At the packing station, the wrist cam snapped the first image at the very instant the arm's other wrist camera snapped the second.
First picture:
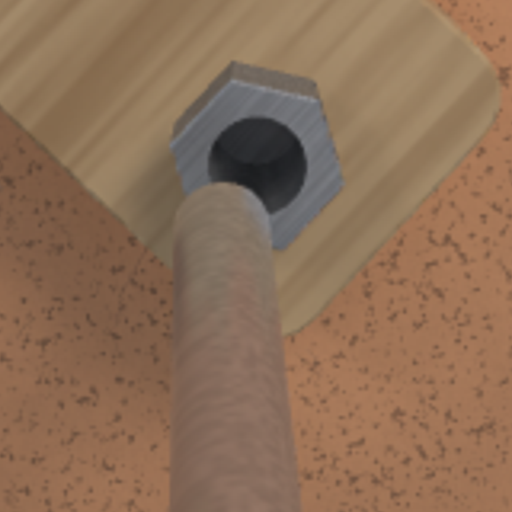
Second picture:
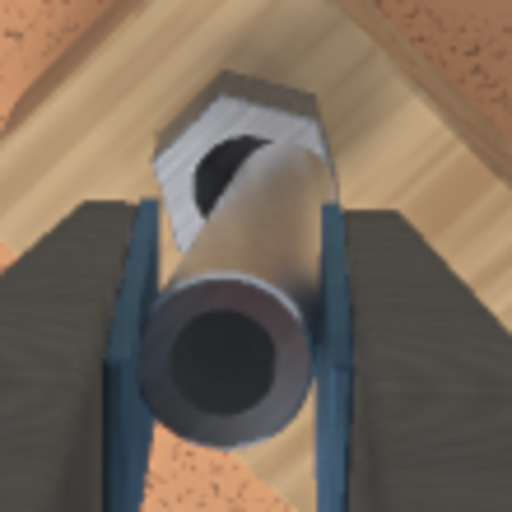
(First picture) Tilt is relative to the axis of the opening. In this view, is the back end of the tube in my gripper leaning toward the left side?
No

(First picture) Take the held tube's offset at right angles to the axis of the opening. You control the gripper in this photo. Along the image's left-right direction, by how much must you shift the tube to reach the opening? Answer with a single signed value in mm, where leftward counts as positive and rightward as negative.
-4.3 mm

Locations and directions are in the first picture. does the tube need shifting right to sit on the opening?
yes

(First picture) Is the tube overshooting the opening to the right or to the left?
left

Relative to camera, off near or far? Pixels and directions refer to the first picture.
Far

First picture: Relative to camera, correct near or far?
Near

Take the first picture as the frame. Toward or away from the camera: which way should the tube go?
Toward the camera

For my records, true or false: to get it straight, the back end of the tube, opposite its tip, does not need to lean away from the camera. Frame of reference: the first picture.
True
